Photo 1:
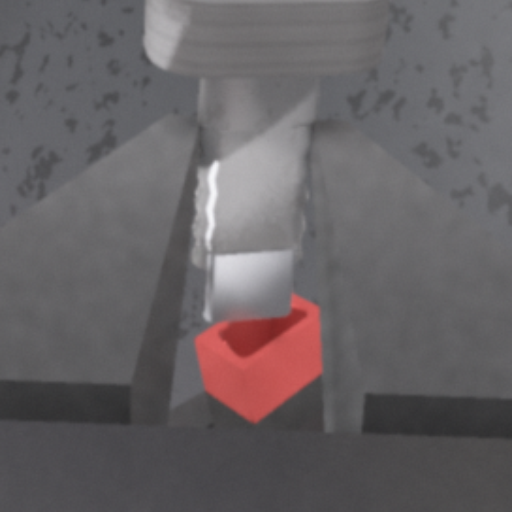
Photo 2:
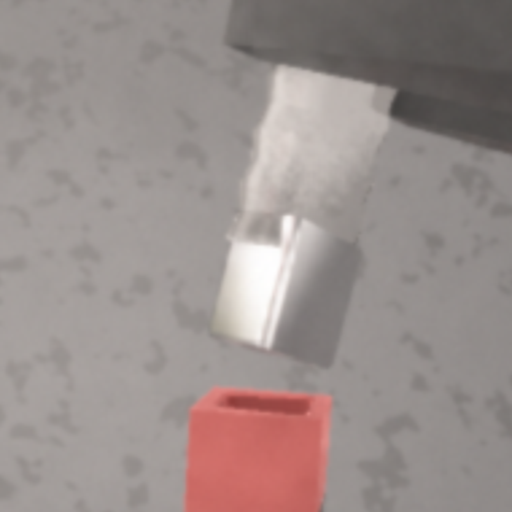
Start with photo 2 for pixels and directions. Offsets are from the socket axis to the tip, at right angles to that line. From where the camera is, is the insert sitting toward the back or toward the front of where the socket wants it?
front
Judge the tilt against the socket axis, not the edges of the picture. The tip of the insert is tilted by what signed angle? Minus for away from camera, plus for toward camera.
+8°
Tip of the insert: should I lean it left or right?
Right.
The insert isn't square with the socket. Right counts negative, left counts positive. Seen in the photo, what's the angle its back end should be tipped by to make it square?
11°
